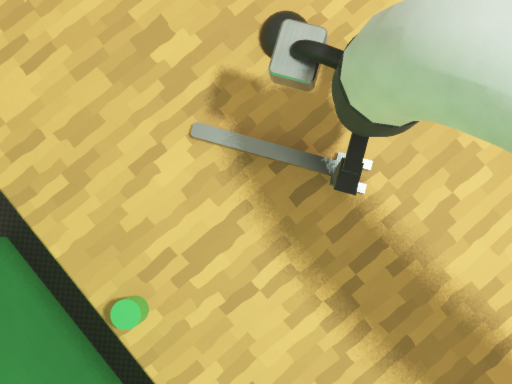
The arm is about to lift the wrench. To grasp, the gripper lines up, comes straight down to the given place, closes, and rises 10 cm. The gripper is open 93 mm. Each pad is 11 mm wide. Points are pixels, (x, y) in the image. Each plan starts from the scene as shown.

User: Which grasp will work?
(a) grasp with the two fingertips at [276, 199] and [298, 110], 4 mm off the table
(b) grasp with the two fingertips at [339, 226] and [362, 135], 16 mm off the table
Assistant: (a)

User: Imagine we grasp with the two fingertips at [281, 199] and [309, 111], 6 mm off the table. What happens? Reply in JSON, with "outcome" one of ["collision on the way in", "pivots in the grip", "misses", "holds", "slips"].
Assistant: {"outcome": "holds"}

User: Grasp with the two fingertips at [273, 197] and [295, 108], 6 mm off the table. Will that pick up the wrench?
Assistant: Yes

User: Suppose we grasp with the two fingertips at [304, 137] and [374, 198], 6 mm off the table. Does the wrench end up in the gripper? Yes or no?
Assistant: Yes

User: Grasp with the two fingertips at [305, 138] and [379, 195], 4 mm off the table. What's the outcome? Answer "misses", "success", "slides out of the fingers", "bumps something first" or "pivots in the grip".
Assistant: success

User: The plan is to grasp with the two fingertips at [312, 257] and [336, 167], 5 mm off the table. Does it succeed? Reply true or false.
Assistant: false

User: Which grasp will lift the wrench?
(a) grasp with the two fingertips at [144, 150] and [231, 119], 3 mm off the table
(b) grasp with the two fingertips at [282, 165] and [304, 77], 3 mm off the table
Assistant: (b)
